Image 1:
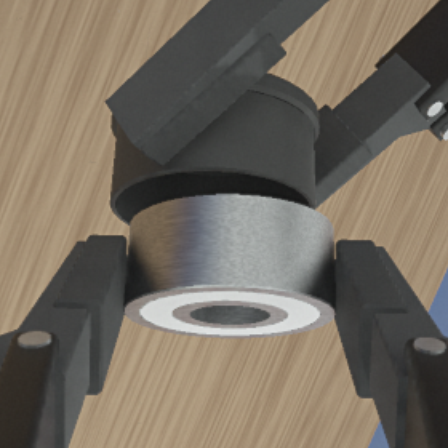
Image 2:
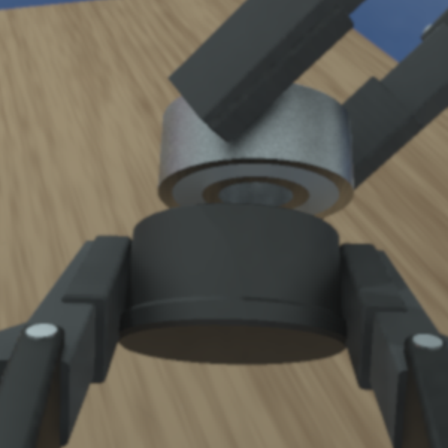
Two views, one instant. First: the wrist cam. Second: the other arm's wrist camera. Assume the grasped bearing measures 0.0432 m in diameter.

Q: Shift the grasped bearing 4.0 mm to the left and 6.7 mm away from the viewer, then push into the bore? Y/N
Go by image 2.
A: Yes. It's already straight, so go ahead.
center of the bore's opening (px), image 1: (213, 210)
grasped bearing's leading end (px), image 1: (231, 231)
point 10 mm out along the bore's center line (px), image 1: (211, 253)
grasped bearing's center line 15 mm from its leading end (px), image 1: (230, 302)
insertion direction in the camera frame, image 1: [0.00, -0.86, 0.51]
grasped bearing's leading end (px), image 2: (255, 196)
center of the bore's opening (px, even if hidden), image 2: (236, 236)
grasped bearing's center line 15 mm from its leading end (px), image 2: (256, 134)
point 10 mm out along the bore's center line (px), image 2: (238, 194)
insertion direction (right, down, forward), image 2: [-0.02, 0.89, -0.46]
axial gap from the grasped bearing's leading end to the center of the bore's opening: 7.2 mm
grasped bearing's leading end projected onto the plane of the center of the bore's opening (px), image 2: (255, 227)
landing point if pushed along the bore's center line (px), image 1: (232, 199)
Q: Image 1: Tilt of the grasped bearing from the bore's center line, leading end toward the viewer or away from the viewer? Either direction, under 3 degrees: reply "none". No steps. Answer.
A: none
